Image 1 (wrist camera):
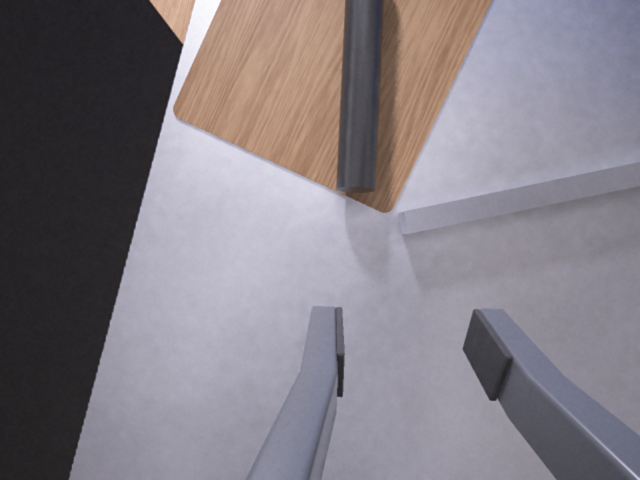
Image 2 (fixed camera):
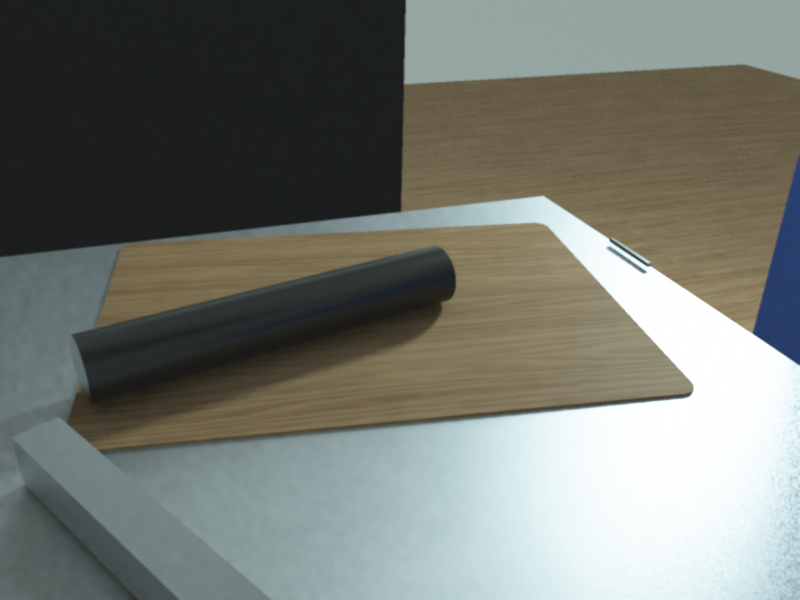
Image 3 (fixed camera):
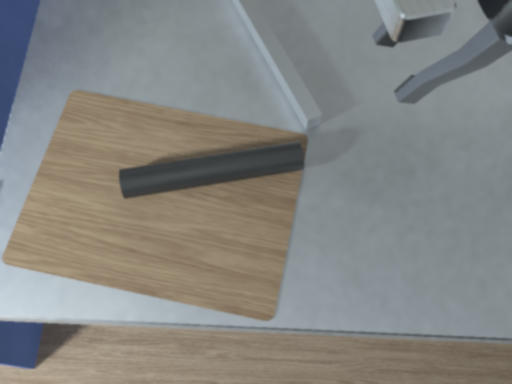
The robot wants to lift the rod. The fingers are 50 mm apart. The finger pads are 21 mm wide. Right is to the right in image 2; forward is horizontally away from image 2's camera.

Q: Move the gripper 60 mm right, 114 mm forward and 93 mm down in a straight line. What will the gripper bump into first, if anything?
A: Nothing
